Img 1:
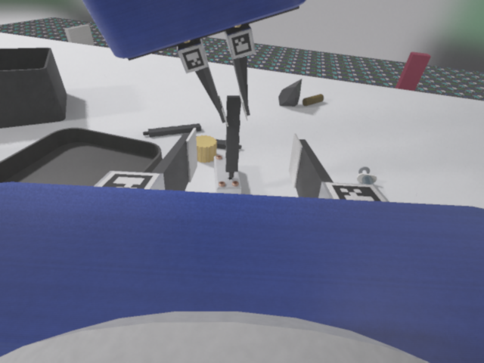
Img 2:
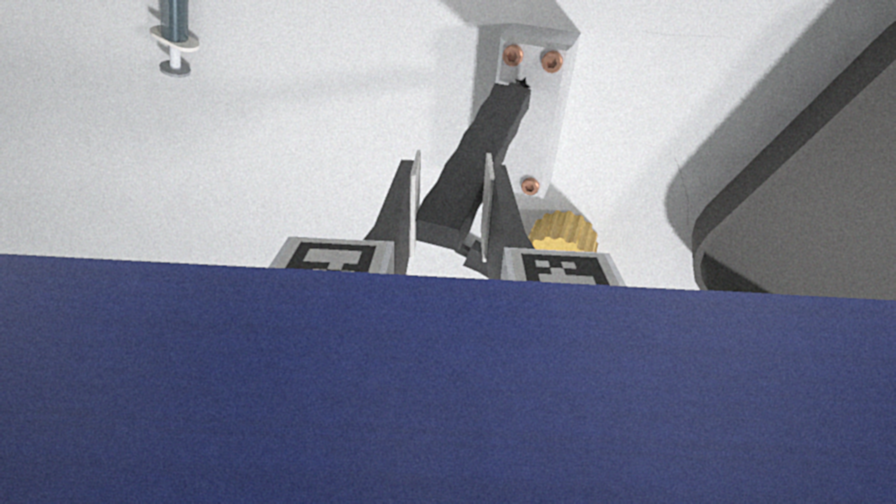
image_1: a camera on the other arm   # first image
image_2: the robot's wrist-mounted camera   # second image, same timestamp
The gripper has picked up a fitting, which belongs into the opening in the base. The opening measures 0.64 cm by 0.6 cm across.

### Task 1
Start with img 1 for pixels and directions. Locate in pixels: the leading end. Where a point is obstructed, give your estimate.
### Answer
(231, 177)
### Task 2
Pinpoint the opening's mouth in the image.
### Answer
(230, 178)
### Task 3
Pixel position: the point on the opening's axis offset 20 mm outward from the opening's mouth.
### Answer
(231, 162)
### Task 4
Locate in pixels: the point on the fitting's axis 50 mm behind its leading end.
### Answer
(232, 129)
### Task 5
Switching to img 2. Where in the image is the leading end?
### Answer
(517, 86)
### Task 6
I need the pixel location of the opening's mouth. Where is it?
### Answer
(521, 85)
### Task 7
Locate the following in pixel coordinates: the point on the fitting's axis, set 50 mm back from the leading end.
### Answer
(473, 166)
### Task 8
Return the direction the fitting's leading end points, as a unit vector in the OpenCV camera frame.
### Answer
[0.33, -0.66, 0.67]
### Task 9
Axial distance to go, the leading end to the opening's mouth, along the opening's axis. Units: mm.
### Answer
1.7 mm
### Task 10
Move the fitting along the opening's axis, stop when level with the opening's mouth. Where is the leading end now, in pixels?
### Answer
(518, 84)
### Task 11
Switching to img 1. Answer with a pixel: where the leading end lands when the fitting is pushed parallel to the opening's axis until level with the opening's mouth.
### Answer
(231, 178)
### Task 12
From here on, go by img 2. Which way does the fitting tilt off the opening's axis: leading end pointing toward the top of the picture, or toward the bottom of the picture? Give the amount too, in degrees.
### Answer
Up, 8°
